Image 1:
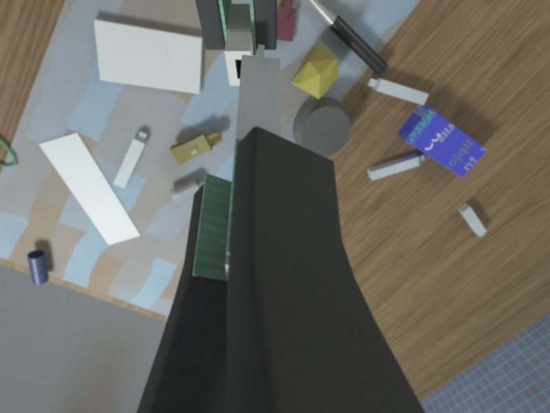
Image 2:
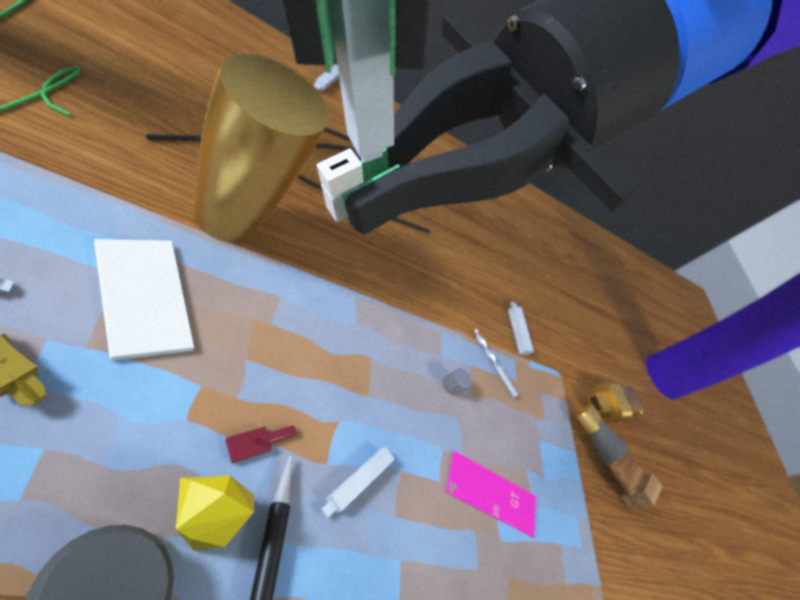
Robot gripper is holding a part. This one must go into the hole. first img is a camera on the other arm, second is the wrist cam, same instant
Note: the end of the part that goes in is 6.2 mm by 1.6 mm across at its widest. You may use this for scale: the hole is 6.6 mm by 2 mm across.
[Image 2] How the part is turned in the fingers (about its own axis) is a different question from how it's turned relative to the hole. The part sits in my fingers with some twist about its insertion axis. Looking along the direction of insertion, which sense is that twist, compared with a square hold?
Counterclockwise

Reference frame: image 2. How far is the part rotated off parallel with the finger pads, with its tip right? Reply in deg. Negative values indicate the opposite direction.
+1

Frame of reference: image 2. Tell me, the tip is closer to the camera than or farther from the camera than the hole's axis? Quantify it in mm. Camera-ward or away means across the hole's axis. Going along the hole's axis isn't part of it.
2.6 mm closer

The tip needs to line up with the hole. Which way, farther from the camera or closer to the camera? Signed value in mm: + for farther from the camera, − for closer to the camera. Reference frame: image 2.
+2.6

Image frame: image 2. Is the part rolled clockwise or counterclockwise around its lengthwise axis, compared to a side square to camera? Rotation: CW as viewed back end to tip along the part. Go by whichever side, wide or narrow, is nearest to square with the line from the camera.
Counterclockwise

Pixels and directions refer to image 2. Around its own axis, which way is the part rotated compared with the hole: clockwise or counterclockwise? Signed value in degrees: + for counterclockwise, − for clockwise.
-7
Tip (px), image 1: [260, 54]
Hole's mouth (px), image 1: [239, 69]
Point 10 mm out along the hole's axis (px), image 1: [237, 93]
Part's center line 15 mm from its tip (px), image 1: [258, 96]
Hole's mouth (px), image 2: [339, 164]
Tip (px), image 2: [372, 157]
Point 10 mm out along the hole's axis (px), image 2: [335, 141]
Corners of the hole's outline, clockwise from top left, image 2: [328, 166], [347, 157], [350, 162], [331, 171]
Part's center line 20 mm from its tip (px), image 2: [367, 104]
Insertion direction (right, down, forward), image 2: [-0.01, 0.40, 0.92]
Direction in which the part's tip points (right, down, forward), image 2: [0.00, 0.40, 0.92]
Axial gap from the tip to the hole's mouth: 4.6 mm
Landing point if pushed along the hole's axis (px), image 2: [372, 167]
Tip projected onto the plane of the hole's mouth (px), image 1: [260, 43]
